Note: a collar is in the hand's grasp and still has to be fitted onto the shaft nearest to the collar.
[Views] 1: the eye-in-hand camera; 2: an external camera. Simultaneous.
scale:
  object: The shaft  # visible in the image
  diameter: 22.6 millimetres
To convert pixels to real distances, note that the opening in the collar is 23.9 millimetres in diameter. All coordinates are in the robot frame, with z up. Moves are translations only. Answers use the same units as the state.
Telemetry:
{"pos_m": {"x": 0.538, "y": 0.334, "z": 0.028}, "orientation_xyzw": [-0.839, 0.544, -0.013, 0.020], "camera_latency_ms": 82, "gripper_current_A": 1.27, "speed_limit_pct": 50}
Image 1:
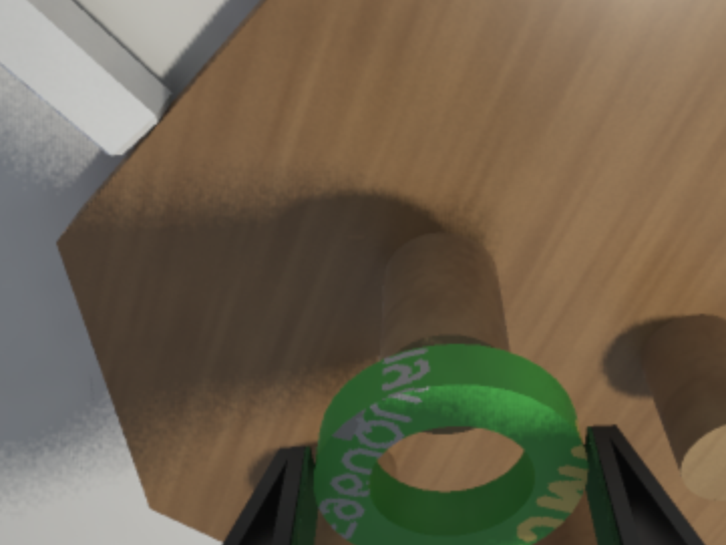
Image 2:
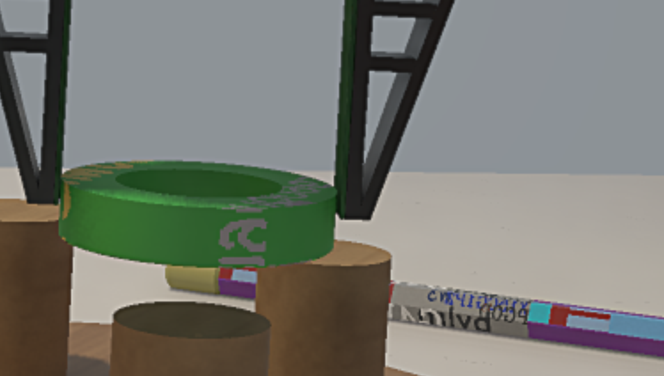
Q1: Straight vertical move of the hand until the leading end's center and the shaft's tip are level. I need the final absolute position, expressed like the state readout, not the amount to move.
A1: {"x": 0.538, "y": 0.334, "z": 0.016}
